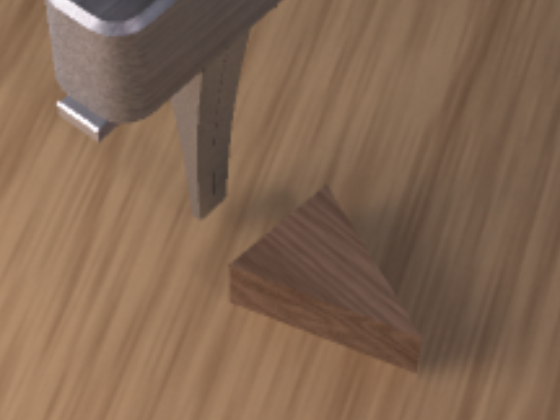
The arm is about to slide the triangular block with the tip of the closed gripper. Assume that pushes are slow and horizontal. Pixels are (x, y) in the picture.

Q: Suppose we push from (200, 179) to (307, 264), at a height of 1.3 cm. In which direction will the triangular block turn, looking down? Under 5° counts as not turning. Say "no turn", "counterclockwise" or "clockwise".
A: no turn
